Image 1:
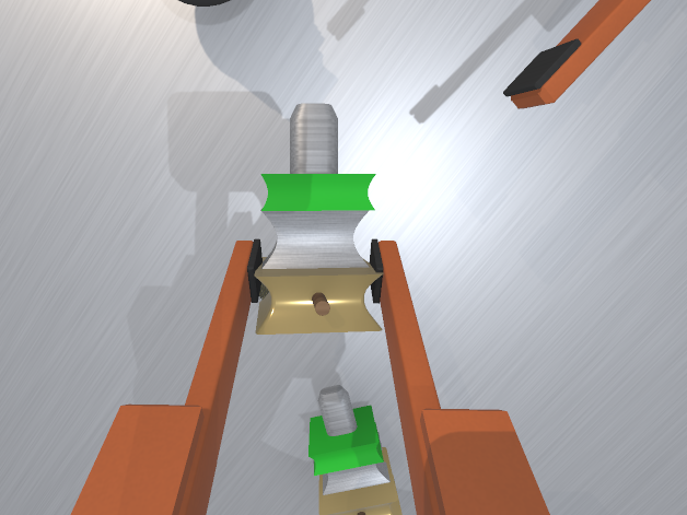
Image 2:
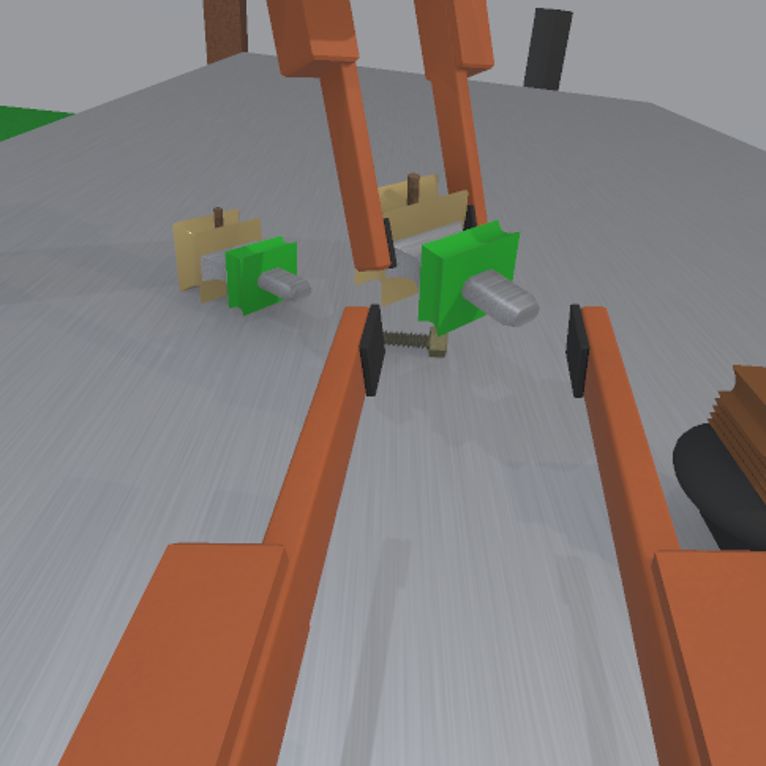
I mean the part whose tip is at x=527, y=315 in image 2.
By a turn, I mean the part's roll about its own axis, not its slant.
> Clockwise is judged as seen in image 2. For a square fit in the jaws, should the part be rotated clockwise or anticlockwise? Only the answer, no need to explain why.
clockwise
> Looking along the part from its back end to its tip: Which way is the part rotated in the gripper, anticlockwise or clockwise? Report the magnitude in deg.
clockwise, 7°
